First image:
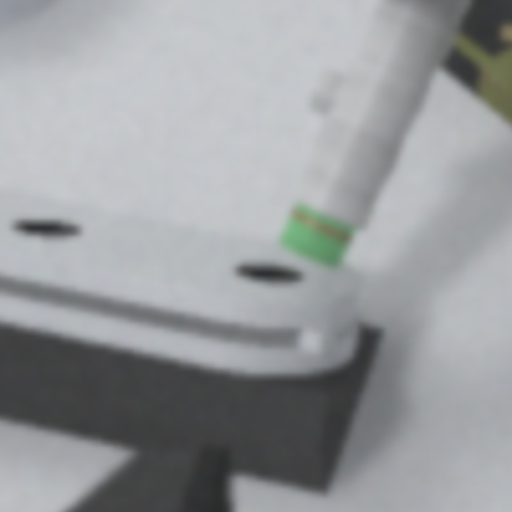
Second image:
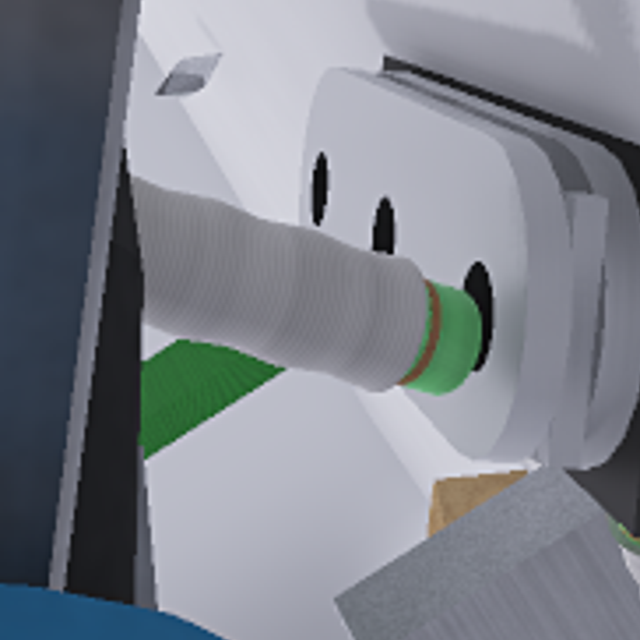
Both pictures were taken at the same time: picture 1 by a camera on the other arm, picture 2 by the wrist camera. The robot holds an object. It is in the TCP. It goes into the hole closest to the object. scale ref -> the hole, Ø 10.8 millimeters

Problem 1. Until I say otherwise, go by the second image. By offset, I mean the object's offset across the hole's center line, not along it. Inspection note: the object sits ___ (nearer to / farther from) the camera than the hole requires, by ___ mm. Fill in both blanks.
Nearer to, 5.6 mm
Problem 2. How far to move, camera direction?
5.6 mm away from the camera.
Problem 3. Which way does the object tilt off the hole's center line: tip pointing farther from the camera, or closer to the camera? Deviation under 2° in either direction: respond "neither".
Farther
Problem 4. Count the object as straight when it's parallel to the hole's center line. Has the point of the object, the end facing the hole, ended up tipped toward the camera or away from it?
Away from it
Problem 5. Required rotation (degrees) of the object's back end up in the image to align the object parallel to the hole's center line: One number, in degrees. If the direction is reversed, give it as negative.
-10.3
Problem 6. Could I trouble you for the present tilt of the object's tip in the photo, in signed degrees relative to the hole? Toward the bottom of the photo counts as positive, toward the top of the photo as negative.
+10.3°
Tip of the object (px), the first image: [307, 256]
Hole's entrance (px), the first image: [269, 273]
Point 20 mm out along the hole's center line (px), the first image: [285, 145]
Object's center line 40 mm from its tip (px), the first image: [418, 15]
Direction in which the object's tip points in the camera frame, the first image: [-0.42, 0.91, 0.00]
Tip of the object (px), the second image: [449, 342]
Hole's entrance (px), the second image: [475, 316]
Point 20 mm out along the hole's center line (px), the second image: [275, 300]
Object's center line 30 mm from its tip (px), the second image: [171, 260]
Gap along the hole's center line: 0.0043 m
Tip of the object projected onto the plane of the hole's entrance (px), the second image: [493, 346]
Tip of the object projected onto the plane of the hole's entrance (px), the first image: [304, 283]
